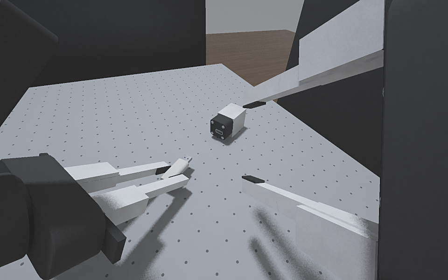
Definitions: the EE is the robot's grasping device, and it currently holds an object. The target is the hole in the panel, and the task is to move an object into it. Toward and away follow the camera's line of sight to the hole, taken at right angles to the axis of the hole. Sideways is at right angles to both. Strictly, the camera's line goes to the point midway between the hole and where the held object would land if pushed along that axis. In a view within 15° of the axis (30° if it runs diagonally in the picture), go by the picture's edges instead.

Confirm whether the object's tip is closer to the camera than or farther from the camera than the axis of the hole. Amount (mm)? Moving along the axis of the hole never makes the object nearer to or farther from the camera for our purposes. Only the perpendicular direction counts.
Can't tell exactly from this view: probably between 4.0 mm closer and 7.0 mm farther. I'd look again from closer, or from another side.
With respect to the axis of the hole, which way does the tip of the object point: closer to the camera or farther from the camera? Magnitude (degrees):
Farther, 5°
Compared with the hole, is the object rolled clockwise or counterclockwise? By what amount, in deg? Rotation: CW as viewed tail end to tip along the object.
Can't tell exactly from this view: probably between 17° clockwise and 35° counterclockwise. I'd look again from closer, or from another side.
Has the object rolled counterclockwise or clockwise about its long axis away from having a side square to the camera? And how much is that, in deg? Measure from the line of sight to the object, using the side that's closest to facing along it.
Hard to tell from this view: somewhere between 13° clockwise and 38° counterclockwise. I'd look again from closer, or from another side.
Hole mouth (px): (219, 131)
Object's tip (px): (188, 156)
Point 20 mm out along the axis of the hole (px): (212, 137)
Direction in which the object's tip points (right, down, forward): [0.45, -0.57, 0.69]
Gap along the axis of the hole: 76.3 mm
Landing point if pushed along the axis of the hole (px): (219, 131)
